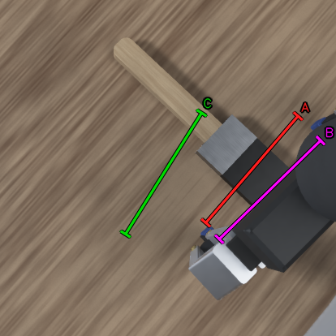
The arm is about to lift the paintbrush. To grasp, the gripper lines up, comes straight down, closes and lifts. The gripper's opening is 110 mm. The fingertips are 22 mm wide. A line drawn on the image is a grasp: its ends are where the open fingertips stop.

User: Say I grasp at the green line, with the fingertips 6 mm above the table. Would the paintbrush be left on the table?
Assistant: Yes
